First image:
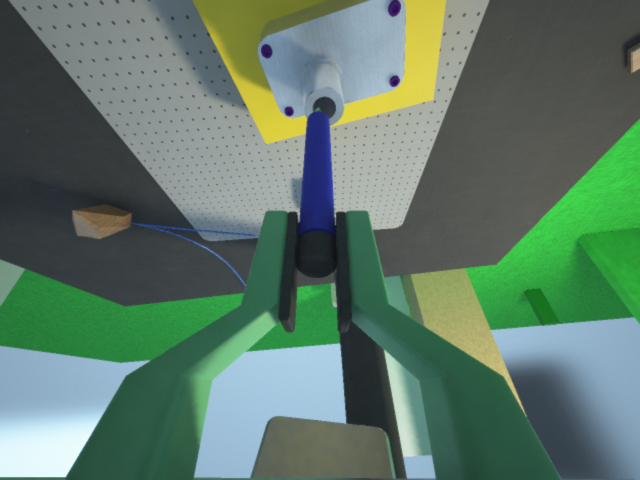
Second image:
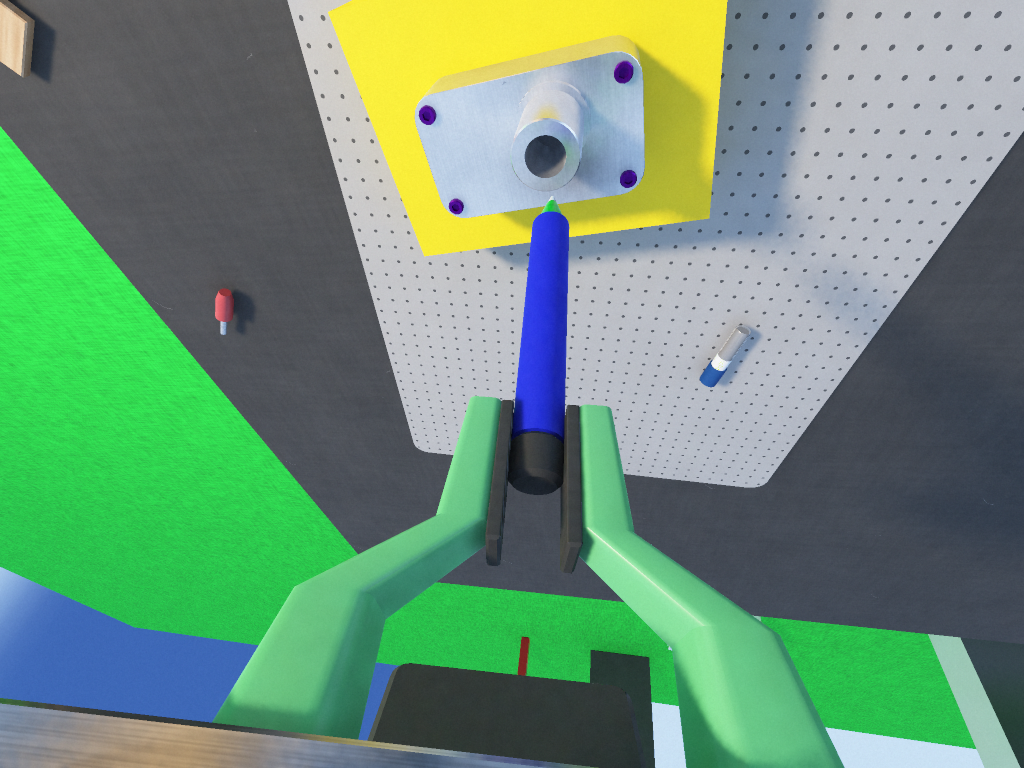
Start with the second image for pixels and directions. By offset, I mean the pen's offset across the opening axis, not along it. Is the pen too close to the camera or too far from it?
Too far

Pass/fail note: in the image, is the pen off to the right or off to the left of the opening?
Off to the right

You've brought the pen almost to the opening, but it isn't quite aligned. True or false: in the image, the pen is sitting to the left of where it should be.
False

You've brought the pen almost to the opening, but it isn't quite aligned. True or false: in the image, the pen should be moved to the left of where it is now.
True

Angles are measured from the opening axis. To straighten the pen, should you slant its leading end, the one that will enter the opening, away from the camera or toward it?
away

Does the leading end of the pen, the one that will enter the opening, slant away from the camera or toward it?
toward

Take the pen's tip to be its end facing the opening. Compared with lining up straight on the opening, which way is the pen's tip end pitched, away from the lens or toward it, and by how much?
Toward the lens, 6.2°

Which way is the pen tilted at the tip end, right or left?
Left
